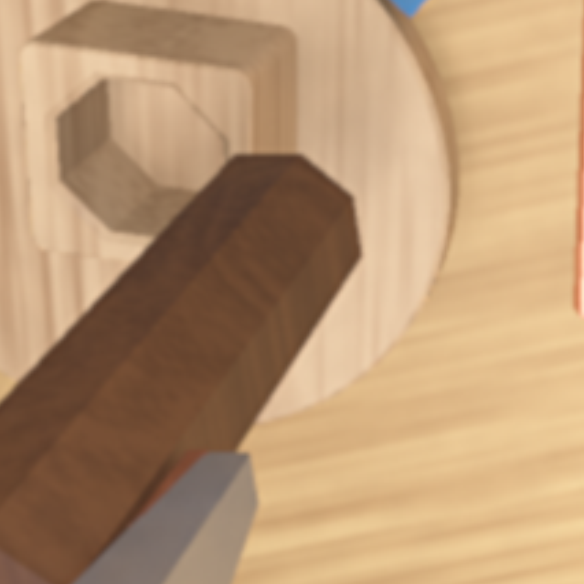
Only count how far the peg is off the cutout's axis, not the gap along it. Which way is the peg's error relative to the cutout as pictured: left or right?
Right

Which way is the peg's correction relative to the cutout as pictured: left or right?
Left

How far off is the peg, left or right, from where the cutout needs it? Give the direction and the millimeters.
19 mm right

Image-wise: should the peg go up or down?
Up

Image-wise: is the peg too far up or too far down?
Too far down

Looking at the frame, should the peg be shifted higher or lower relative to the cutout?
Higher
